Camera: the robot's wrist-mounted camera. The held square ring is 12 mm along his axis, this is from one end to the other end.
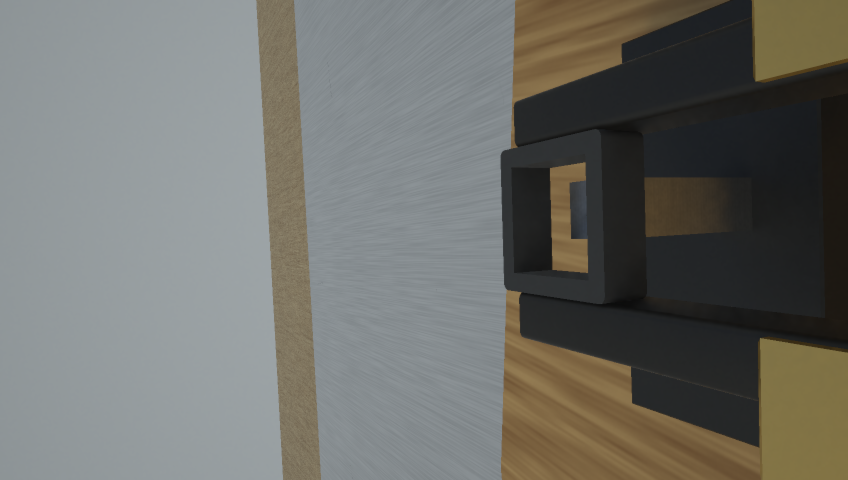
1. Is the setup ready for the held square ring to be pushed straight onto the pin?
Yes. It's lined up and straight, so slide it straight on.
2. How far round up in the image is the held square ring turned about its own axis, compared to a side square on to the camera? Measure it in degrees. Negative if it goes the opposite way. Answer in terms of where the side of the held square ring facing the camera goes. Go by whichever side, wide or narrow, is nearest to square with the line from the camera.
0.4
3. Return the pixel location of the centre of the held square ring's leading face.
[586, 217]
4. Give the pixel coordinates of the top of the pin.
[590, 209]
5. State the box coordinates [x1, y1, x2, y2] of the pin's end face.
[569, 177, 612, 239]
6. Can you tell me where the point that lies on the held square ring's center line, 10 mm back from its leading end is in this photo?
[552, 218]
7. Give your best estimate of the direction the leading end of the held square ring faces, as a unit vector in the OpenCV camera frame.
[0.90, -0.04, 0.44]
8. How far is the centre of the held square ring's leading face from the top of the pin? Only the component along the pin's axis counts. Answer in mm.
2.1 mm
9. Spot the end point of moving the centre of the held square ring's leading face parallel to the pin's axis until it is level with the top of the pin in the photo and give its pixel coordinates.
[593, 217]
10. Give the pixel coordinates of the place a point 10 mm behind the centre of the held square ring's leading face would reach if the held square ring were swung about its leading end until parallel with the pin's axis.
[552, 219]
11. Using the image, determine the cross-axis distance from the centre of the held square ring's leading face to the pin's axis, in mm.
2.2
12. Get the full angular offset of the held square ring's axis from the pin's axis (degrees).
0.6
